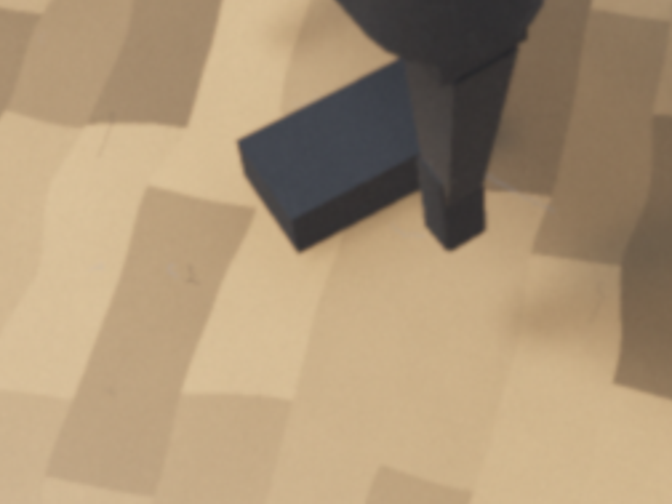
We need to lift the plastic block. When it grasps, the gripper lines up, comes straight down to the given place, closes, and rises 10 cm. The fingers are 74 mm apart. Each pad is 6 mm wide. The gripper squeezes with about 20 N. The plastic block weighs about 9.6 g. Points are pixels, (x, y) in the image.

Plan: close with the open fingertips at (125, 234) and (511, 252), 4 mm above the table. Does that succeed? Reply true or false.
false
